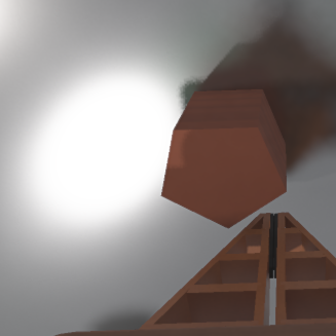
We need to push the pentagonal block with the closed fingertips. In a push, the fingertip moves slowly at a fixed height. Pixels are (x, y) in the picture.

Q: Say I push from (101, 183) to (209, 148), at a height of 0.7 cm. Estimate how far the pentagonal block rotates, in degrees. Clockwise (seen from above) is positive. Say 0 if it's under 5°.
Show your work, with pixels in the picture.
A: In the picture, it goes mostly right.
The center of mass is at (227, 151). Projected to the push's height, it's at (230, 141).
The push's line passes through the center of mass.
Pushing right, through the center of mass, slides it with almost no turn.
Answer: 0
